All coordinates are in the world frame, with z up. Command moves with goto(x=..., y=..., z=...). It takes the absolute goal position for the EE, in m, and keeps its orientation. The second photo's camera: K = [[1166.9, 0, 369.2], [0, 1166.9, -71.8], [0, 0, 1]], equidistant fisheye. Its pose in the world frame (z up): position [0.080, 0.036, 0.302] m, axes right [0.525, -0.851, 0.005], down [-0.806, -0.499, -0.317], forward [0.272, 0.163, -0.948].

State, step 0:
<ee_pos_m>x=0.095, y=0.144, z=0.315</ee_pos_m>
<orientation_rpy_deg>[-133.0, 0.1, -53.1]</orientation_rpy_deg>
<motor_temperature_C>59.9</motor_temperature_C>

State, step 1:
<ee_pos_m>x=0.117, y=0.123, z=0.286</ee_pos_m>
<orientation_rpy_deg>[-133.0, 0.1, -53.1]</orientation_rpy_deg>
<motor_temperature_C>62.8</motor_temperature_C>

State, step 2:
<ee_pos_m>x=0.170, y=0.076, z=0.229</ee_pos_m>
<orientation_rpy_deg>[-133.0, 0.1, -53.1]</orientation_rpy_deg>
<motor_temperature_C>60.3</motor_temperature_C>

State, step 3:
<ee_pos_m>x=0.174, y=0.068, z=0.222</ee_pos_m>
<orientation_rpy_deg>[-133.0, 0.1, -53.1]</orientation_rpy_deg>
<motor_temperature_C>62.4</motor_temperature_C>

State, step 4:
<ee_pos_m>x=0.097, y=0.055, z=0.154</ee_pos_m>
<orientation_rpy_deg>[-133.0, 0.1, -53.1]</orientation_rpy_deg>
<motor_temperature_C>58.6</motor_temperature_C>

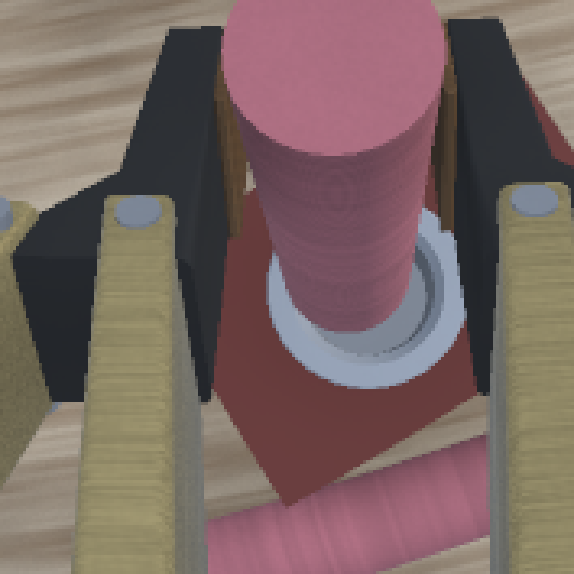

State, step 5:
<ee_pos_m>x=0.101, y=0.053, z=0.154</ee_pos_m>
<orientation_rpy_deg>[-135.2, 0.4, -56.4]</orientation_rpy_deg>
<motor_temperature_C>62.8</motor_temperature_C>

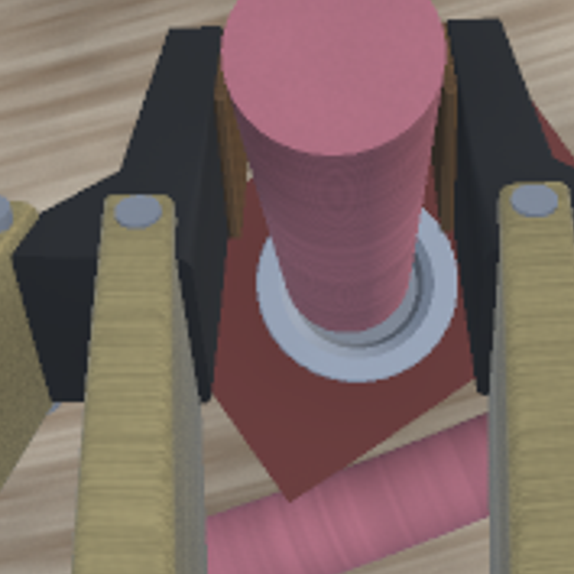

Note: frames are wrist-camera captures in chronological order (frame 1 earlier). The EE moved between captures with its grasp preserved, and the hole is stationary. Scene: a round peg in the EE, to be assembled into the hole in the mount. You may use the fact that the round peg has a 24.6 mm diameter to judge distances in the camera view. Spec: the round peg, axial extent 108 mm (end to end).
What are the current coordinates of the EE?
x=0.101, y=0.053, z=0.154
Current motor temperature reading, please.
62.8 C
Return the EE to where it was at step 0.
goto(x=0.095, y=0.144, z=0.315)
